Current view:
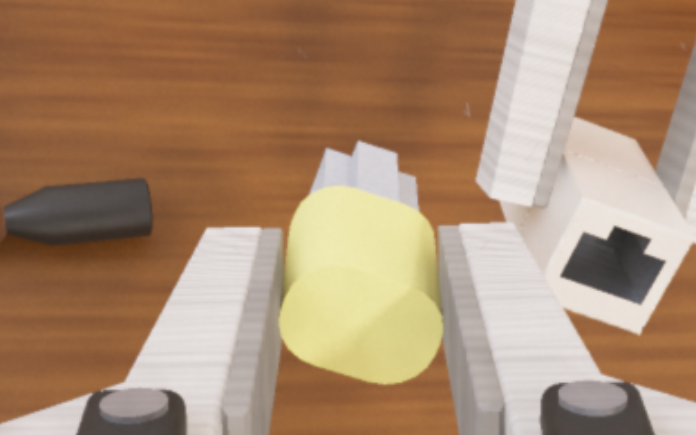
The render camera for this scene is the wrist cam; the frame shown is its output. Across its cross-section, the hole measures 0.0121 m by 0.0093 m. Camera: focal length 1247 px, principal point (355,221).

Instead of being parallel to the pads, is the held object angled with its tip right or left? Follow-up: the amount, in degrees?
right, 1°
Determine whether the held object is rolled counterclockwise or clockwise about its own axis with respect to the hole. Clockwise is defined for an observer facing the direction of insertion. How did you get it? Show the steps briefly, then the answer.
Across its tip, its midline runs from (318,170) to (406,199)
Matched to the hole, that would run from (318,169) to (405,201)
So it's rolled about 3° counterclockwise
Answer: counterclockwise
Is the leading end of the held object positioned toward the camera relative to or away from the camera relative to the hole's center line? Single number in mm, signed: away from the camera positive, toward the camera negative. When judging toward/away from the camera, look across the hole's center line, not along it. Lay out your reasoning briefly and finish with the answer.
Tip at (362,185), hole at (612,268)
Gap along the axis ≈ 0.8 mm
Pushed straight in, it lands at (362,182)
Its miss has a component of 152.0 px toward the camera
Scale that way ≈ 6.98 px/mm
Offset = 152.0 / 6.98 = 21.8 mm
Answer: -21.8
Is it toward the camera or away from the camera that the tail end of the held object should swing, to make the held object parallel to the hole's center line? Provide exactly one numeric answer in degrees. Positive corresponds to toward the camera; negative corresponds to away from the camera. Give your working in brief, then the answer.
If it were straight, the held object would be seen about 24° from end-on
It's seen about 24° from end-on
Its tail end leans 24 - 24 = 0°
Answer: 0
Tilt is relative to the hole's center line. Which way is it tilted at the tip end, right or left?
right
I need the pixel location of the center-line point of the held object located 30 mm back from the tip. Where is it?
(361,304)
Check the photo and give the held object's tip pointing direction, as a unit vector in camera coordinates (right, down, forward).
[0.01, -0.43, 0.90]
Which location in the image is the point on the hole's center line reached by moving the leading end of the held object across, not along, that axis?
(614,271)
